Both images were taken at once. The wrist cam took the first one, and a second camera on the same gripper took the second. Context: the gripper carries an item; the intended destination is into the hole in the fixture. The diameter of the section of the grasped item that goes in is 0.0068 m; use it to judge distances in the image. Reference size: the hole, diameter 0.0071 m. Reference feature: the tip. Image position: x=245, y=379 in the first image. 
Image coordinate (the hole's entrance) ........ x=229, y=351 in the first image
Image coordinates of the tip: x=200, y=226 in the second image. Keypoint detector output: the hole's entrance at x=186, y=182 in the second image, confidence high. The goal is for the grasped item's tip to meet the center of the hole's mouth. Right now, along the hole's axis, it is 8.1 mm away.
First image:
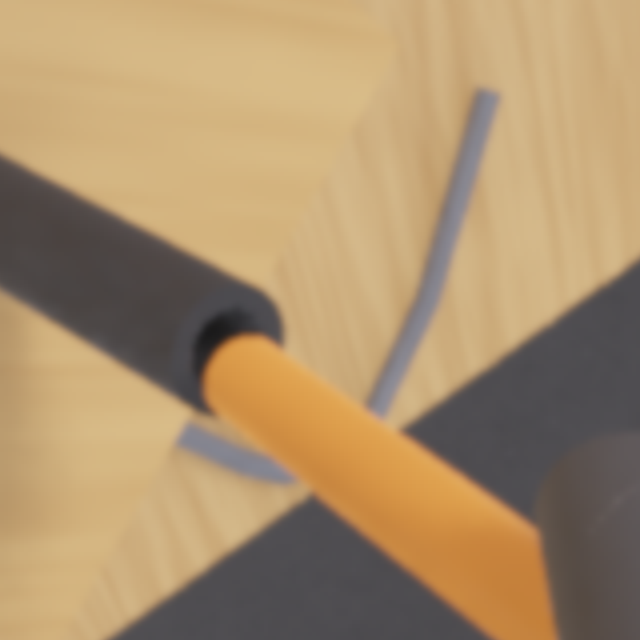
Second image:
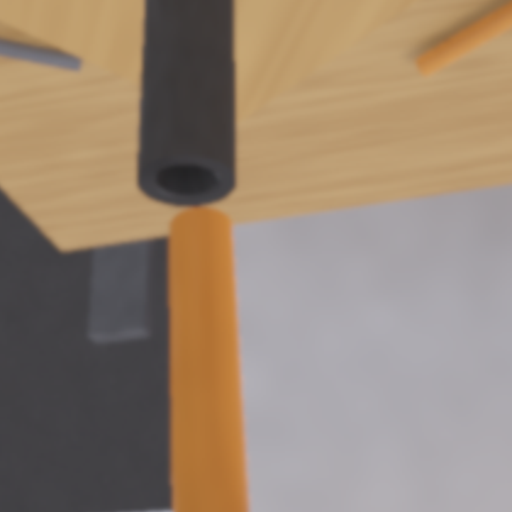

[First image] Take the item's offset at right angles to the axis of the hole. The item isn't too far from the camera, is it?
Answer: No, it isn't.

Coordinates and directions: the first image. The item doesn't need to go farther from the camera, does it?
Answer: Yes, it does.

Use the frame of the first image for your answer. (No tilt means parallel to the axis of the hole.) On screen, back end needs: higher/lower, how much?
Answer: Higher, 4°

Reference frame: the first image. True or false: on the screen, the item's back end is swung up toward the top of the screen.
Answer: False

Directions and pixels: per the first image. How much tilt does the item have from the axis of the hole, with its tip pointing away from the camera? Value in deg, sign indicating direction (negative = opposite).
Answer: 9
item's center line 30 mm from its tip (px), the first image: x=457, y=540
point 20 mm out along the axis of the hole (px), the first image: x=386, y=440
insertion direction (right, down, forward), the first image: [-0.66, -0.43, 0.62]
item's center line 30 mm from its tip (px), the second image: x=210, y=493
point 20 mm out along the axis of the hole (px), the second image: x=183, y=345
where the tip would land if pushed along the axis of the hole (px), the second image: x=201, y=162
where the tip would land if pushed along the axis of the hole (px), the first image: x=185, y=344

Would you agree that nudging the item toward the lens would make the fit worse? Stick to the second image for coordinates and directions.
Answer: Yes
